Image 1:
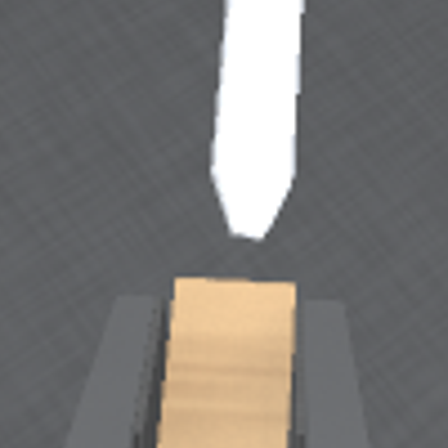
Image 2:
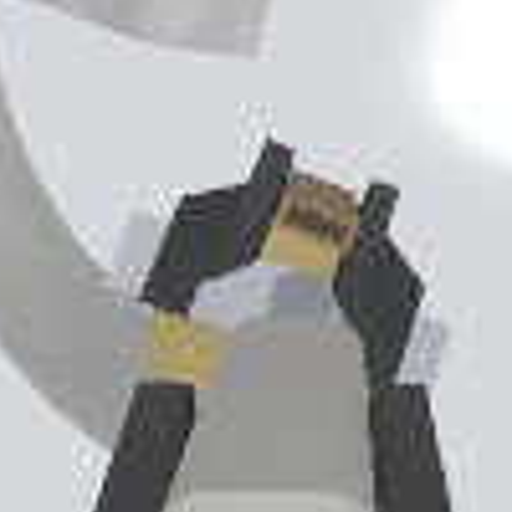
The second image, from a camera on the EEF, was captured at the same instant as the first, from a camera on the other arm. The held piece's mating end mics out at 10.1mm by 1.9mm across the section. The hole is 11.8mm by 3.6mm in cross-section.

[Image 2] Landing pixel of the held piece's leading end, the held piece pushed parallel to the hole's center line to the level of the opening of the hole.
[306, 268]

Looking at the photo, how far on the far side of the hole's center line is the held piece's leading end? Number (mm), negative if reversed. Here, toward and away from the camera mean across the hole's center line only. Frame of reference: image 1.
-8.7

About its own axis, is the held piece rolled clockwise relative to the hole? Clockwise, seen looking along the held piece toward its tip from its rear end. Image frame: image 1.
No

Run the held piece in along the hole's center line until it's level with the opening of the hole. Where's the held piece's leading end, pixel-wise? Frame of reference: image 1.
[245, 264]

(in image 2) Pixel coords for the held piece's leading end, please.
[305, 272]

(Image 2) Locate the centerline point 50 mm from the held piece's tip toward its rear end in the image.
[296, 342]

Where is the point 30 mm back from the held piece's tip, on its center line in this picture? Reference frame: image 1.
[262, 31]

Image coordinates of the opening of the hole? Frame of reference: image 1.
[237, 289]

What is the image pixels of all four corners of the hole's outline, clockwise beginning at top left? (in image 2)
[290, 204], [348, 226], [341, 244], [283, 221]

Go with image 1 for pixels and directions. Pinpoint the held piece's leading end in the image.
[247, 235]

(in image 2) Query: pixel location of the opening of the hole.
[316, 224]

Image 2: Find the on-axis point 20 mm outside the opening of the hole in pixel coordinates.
[314, 243]
